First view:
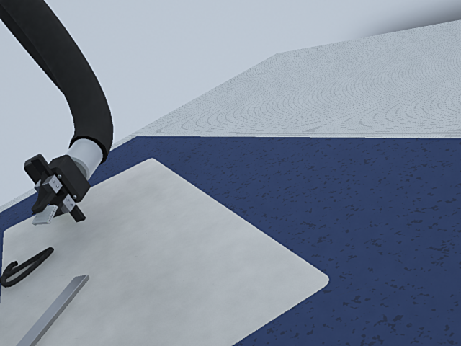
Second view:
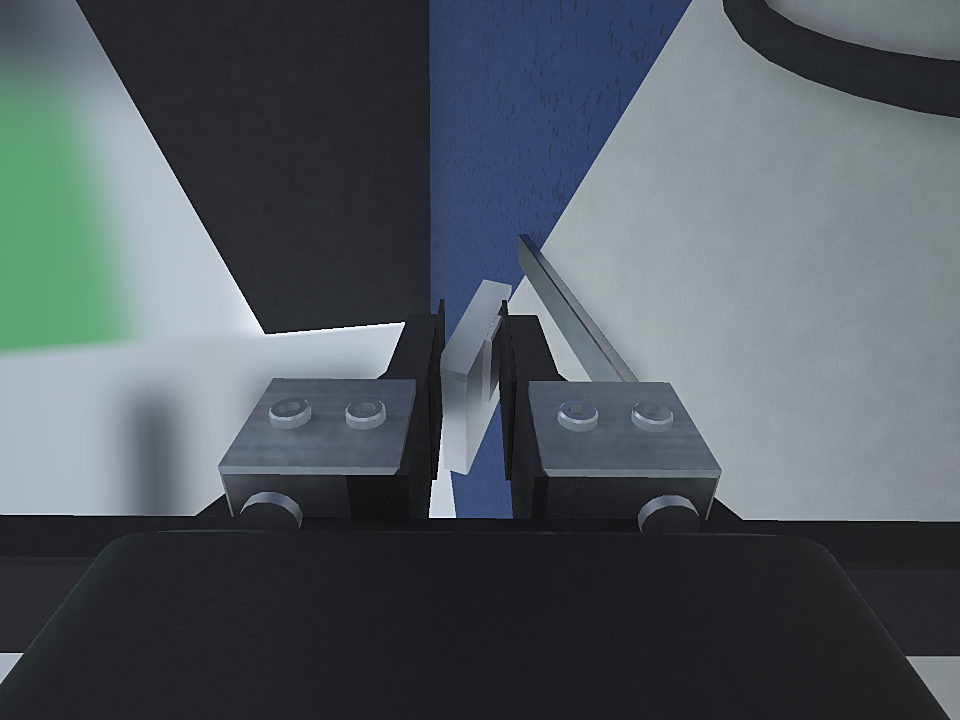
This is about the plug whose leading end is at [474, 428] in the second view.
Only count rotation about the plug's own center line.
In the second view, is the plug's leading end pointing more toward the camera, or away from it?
Away
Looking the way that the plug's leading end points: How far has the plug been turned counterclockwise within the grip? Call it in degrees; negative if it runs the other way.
-19
